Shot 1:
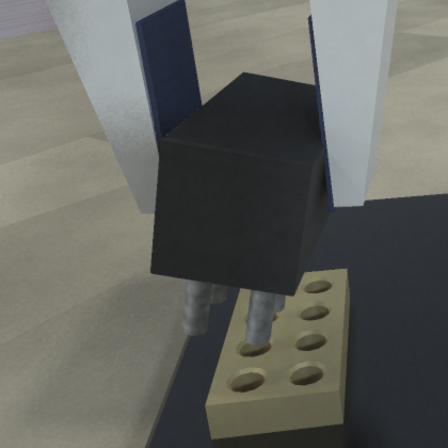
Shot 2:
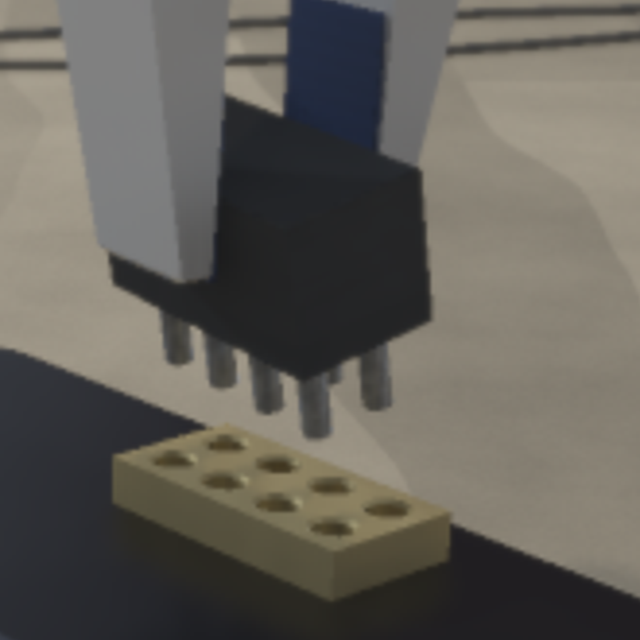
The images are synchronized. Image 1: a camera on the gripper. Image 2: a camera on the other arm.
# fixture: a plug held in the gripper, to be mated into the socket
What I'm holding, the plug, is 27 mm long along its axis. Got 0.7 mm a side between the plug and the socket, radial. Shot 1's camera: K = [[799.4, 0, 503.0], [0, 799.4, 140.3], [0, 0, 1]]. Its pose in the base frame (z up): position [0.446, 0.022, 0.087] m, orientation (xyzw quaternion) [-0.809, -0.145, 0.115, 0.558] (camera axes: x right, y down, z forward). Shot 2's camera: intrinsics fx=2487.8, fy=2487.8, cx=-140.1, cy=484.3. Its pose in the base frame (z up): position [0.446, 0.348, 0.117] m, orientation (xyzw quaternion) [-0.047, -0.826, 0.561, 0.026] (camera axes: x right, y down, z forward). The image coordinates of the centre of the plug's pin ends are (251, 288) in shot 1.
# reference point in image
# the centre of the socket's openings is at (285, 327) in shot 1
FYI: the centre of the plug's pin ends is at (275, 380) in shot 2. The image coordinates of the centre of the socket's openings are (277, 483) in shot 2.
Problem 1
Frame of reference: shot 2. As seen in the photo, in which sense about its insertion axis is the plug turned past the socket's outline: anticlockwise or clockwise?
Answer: clockwise
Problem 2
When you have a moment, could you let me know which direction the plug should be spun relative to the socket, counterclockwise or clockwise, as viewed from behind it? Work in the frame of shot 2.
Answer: Counterclockwise
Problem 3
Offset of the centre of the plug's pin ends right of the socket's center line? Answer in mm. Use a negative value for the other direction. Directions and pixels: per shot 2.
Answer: -0.8
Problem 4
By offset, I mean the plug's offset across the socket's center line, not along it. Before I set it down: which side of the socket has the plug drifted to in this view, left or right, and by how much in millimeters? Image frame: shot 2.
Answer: Left, 0.8 millimeters
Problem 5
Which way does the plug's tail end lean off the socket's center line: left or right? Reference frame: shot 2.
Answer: left
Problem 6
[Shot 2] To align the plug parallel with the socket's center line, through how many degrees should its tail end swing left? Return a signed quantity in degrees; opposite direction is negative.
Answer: -8
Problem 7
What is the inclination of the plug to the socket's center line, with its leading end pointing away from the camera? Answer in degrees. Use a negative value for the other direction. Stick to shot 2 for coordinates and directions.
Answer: 10
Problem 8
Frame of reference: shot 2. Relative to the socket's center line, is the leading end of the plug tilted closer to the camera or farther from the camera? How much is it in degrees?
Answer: 10° farther
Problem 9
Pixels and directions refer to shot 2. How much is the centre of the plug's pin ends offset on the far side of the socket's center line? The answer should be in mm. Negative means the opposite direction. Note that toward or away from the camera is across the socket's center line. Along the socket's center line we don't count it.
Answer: 5.3
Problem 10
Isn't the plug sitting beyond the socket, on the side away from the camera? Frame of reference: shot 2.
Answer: Yes
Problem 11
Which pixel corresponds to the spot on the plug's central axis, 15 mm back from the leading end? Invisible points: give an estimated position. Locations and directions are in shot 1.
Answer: (262, 192)
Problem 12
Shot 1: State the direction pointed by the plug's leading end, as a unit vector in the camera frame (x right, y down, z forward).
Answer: [-0.20, 0.93, 0.30]
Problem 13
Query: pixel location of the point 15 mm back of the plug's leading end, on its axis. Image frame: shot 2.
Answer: (261, 256)
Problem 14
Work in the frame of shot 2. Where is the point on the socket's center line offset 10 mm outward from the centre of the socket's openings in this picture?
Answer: (282, 395)
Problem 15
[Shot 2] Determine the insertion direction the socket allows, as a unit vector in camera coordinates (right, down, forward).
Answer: [0.01, 0.93, 0.37]
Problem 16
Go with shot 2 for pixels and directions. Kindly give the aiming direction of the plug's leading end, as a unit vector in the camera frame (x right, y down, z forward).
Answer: [0.18, 0.85, 0.50]
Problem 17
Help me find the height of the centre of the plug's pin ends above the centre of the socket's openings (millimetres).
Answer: 9.8
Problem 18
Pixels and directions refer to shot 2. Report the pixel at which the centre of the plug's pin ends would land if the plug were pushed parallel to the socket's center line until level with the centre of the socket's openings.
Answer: (271, 465)
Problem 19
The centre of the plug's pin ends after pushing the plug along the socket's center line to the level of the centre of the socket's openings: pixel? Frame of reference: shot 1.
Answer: (260, 346)
